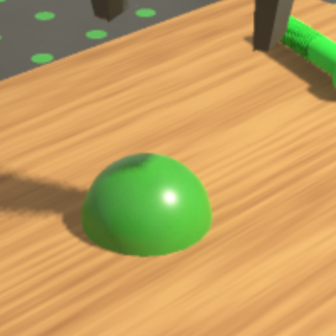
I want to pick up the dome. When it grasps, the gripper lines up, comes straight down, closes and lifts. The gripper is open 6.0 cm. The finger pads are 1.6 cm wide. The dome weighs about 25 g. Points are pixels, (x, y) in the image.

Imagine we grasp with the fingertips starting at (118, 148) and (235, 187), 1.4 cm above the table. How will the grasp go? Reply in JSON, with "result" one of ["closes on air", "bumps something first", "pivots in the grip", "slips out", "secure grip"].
{"result": "slips out"}
